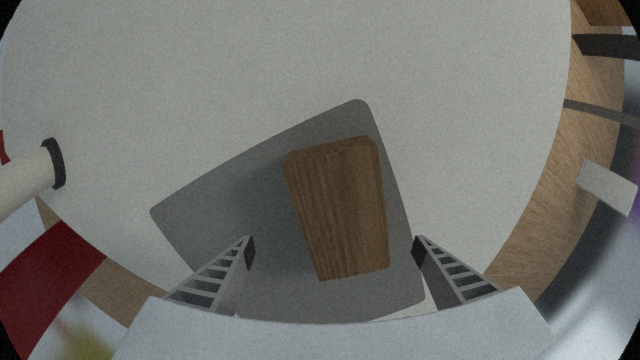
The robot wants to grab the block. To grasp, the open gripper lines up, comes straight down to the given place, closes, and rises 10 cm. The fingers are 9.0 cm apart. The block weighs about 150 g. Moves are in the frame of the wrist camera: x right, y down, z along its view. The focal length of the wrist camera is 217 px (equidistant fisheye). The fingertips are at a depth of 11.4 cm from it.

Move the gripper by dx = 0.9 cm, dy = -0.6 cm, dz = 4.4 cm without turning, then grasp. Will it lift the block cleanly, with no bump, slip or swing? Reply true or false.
true

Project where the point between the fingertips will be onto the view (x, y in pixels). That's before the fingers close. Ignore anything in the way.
[343, 221]

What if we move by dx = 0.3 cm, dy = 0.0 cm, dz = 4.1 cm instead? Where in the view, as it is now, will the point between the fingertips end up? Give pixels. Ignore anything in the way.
[336, 230]

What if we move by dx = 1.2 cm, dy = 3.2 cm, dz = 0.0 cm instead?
[354, 297]

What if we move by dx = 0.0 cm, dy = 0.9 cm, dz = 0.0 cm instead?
[335, 261]

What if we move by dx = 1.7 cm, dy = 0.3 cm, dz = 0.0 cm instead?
[365, 251]

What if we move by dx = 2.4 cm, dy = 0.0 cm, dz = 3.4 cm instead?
[365, 231]

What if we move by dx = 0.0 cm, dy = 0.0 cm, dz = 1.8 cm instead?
[333, 238]
